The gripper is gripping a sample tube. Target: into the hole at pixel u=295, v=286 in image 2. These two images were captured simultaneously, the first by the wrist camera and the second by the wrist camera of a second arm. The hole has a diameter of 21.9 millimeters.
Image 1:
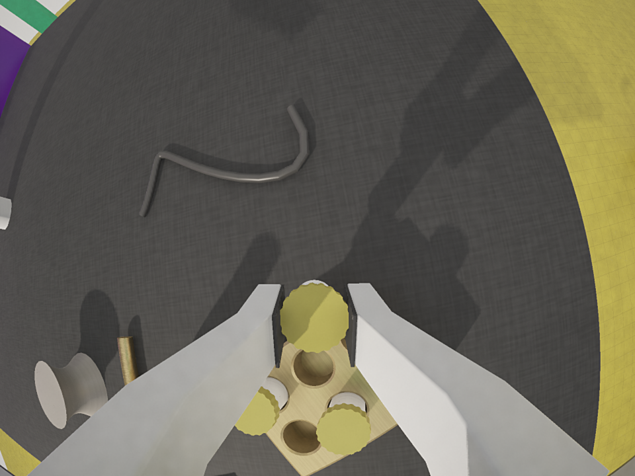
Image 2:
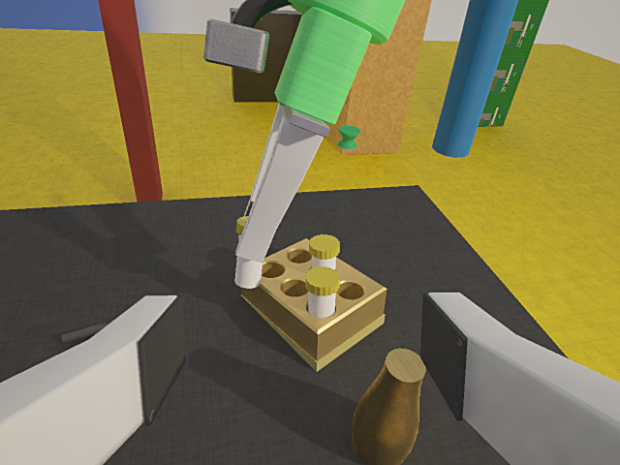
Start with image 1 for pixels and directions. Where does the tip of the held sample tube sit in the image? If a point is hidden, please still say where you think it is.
(314, 298)
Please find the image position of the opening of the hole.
(312, 367)
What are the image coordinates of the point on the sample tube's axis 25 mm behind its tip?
(314, 306)
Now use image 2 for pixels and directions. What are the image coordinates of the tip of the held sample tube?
(247, 282)
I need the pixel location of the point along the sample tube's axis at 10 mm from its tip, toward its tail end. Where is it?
(248, 271)
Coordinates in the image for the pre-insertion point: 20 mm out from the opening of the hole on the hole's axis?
(294, 266)
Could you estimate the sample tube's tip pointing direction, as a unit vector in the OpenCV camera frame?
[-0.14, 0.92, 0.37]
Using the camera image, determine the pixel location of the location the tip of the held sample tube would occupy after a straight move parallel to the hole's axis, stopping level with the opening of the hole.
(248, 288)
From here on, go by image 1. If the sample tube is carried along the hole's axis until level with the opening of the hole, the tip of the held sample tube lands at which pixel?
(315, 299)
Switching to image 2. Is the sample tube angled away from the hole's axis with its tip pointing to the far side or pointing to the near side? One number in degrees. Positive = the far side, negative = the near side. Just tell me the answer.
-9
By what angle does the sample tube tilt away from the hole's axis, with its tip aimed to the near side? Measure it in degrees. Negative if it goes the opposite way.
9
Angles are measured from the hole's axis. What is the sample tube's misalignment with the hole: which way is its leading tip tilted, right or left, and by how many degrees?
Left, 9 degrees
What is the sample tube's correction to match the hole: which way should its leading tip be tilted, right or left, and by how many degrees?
Right, 9 degrees
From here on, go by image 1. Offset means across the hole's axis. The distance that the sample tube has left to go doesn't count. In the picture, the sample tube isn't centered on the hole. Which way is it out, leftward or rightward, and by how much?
Rightward, 1.6 mm
